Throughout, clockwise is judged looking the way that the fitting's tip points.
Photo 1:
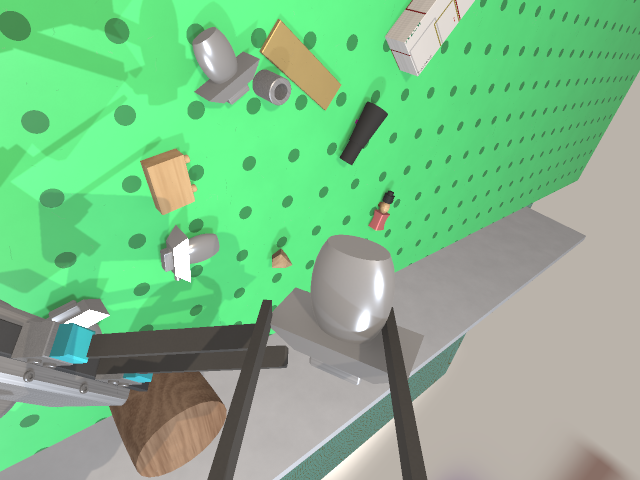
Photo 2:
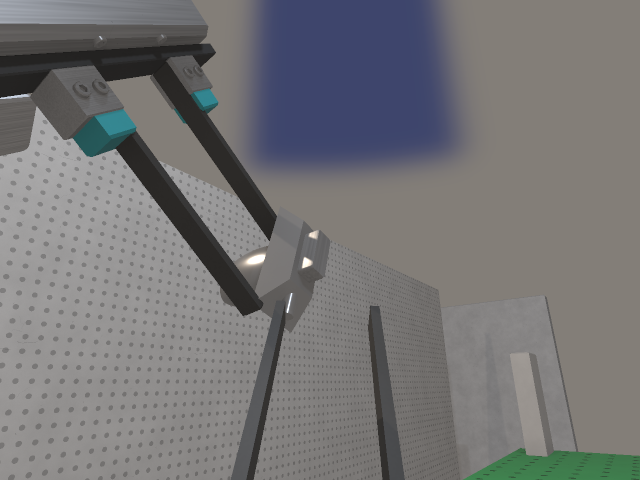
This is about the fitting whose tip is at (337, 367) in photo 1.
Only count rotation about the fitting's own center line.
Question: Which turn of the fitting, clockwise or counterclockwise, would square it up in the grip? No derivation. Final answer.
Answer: Counterclockwise
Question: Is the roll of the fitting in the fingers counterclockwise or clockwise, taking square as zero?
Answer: Clockwise
